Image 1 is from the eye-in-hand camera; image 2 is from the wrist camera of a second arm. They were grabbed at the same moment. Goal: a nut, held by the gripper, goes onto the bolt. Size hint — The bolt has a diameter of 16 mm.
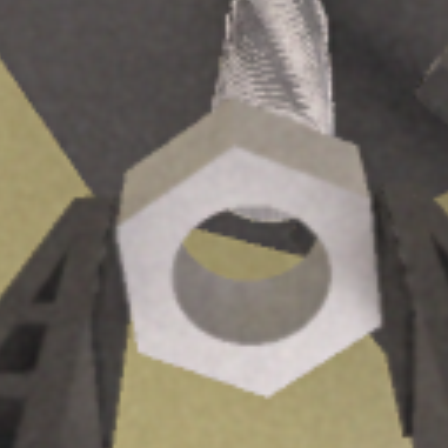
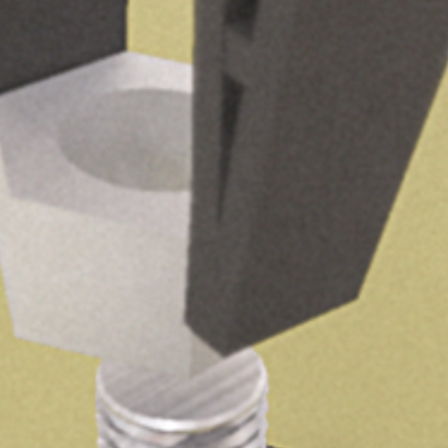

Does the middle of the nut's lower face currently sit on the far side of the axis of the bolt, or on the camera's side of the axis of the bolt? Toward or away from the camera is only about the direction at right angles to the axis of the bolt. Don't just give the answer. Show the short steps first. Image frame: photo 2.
Photo 2: leading end at [153, 274], bolt at [181, 371]
Photo 1: leading end at [249, 217], bolt at [269, 168]
Let g be the gap along the axis, d the offset away from photo 2's camera, and s the offset to the right in photo 2
s ≈ -2.2 mm
In photo 2 it looks 8.4 mm out along the axis: 0.79 g + 0.61 d + 0.01 s = 8.4
In photo 1 it looks -2.0 mm across the axis (right is positive): -0.86 d + 0.52 s = -2.0
Solving: g = 9.9 mm, d = 1.0 mm
So: Far side
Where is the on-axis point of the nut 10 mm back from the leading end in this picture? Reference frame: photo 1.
[250, 260]
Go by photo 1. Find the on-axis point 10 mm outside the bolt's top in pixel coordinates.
[267, 208]
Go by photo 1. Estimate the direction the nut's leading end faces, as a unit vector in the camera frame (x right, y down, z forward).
[-0.04, -0.38, 0.92]
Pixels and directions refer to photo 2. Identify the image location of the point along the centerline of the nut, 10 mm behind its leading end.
[157, 175]
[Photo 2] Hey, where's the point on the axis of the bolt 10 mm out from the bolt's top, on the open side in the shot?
[178, 279]
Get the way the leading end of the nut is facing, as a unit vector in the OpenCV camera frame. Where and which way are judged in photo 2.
[-0.09, 0.76, 0.64]
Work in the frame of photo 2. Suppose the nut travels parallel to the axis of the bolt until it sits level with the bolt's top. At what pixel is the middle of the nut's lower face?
[157, 365]
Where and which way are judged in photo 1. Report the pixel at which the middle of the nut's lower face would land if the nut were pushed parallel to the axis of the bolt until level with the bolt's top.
[252, 177]
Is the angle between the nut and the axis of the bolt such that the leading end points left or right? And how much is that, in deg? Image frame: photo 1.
Left, 3 deg
